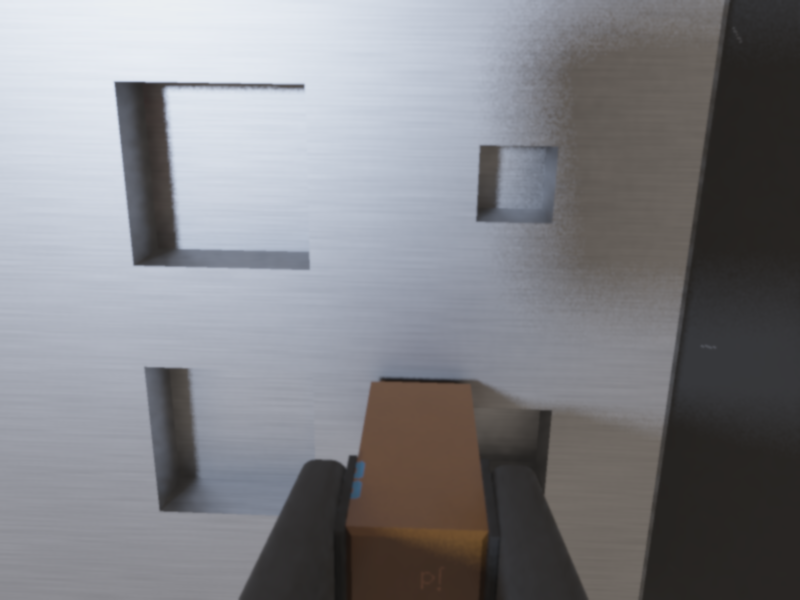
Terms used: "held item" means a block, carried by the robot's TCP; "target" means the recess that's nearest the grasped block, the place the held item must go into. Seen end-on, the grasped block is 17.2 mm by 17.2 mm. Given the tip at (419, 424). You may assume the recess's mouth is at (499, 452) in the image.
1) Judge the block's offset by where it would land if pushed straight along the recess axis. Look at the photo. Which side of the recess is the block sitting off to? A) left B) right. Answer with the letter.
A

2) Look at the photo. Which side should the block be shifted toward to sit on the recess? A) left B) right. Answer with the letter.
B

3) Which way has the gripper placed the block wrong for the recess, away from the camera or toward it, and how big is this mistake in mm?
Toward the camera, 8.1 mm.

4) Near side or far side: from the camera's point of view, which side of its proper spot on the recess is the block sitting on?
Near side

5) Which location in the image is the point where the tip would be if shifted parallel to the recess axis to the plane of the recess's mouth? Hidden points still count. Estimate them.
(419, 418)

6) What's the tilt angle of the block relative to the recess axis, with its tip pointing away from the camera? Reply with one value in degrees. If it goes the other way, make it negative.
0

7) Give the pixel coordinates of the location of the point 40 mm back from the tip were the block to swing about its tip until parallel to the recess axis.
(415, 577)

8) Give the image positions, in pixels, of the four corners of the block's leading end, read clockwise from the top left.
(375, 383), (465, 386), (461, 464), (375, 461)

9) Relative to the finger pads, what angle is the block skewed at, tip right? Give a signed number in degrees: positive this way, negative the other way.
0

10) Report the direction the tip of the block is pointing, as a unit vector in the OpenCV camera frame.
[0.04, -0.32, 0.95]

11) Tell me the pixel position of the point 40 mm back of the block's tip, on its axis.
(415, 579)

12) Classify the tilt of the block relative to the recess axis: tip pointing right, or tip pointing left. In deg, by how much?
0°

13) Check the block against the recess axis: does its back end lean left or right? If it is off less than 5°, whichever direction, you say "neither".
neither
